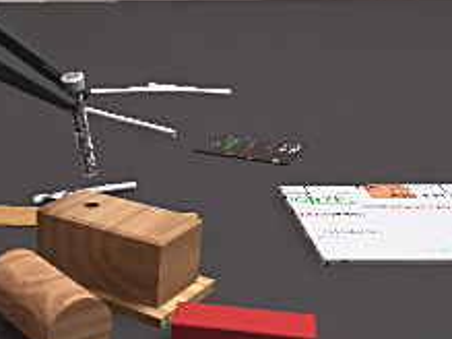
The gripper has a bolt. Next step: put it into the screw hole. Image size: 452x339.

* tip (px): (89, 174)
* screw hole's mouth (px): (90, 205)
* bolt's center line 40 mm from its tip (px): (72, 81)
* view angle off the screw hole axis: 70°
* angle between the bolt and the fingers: 58°
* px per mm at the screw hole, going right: 2.3
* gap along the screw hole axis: 1.4 cm
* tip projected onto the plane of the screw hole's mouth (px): (89, 204)
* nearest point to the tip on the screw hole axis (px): (91, 174)
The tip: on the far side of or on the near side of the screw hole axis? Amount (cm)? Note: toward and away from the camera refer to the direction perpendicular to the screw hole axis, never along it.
Unclear from this view: probably between 0.7 cm to the near side and 0.4 cm to the far side. A closer look or another angle would help.
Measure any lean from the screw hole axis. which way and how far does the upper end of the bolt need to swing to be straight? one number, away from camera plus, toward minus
+8°
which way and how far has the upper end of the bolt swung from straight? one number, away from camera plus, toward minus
-8°
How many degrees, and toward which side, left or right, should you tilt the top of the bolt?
10 degrees, right
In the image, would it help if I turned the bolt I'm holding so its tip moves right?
No
